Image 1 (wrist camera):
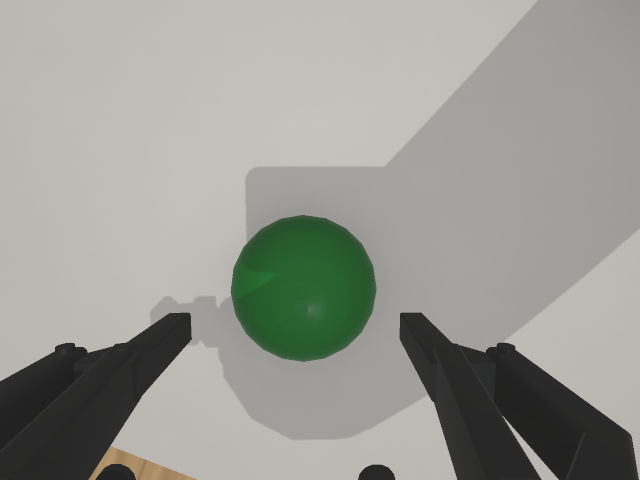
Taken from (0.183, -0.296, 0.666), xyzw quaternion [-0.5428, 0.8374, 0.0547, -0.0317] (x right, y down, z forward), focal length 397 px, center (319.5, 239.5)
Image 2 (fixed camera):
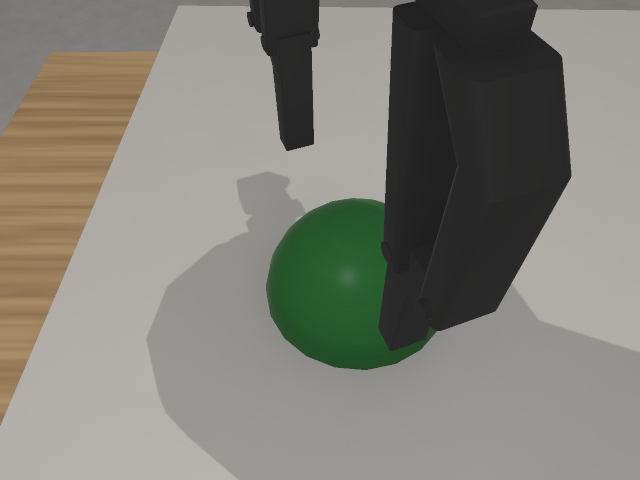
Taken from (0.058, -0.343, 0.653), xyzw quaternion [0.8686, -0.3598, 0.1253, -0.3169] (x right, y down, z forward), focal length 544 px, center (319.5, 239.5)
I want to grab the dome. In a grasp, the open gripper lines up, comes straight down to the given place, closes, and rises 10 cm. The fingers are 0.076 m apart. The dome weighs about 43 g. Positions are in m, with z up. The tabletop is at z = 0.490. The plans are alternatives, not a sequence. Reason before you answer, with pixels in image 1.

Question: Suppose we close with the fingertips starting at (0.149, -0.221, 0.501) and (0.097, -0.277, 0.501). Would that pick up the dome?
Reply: Open fingertips: (195, 333) and (361, 387)
Their height above the table: 0.011 m
Way in: clear.
The fingers overlap it by 0.007 m from their tips.
They meet a corner or a slope.
That's too steep for friction to hold.
Answer: No.

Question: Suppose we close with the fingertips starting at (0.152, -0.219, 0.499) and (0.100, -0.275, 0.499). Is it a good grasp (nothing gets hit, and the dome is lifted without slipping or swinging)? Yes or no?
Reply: Open fingertips: (190, 326) and (355, 380)
Their height above the table: 0.009 m
Way in: clear.
The fingers overlap it by 0.011 m from their tips.
They only catch its edge, so the first finger pushes it aside.
Answer: No

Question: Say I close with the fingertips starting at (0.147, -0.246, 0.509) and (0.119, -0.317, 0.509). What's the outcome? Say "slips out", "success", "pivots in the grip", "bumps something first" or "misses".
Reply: Open fingertips: (245, 320) and (432, 312)
Their height above the table: 0.019 m
Way in: a finger hits the dome at (243, 311).
Answer: bumps something first

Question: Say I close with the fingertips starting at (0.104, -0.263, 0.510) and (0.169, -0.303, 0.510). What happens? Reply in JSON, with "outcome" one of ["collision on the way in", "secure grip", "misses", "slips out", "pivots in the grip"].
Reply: Open fingertips: (326, 394) and (351, 213)
Their height above the table: 0.020 m
Way in: clear.
The fingers overlap it by 0.011 m from their tips.
They meet a corner or a slope.
That's too steep for friction to hold.
Answer: {"outcome": "slips out"}

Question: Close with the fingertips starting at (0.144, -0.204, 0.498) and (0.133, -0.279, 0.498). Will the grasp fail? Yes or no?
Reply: Open fingertips: (167, 356) and (332, 311)
Their height above the table: 0.008 m
Way in: a finger hits the dome at (331, 316).
Answer: Yes
